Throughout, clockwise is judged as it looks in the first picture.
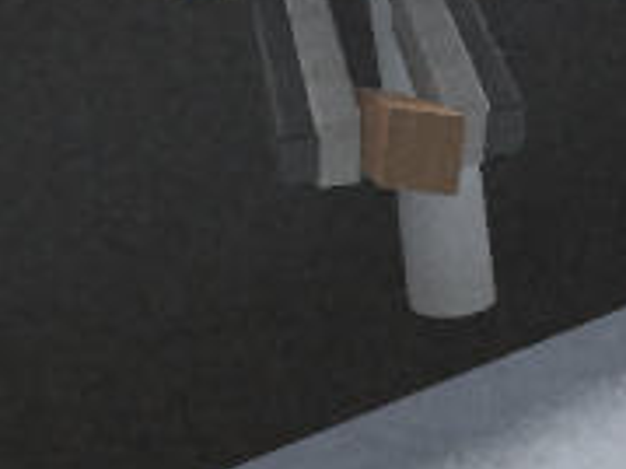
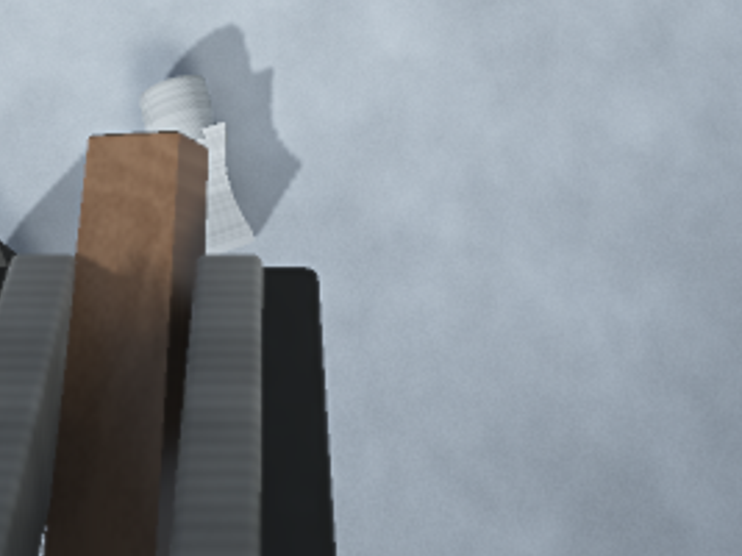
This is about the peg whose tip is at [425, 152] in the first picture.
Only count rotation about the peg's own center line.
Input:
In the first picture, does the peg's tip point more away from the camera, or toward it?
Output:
Toward
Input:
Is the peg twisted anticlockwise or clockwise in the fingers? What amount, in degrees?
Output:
Clockwise, 14°
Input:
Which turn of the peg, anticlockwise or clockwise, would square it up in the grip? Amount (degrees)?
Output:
Anticlockwise, 14°
